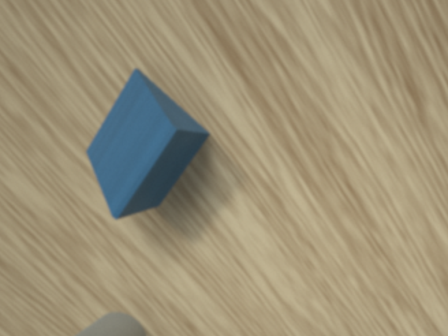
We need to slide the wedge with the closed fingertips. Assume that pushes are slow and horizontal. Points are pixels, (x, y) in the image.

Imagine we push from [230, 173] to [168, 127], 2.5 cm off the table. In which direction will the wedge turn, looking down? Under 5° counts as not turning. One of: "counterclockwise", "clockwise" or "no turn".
counterclockwise
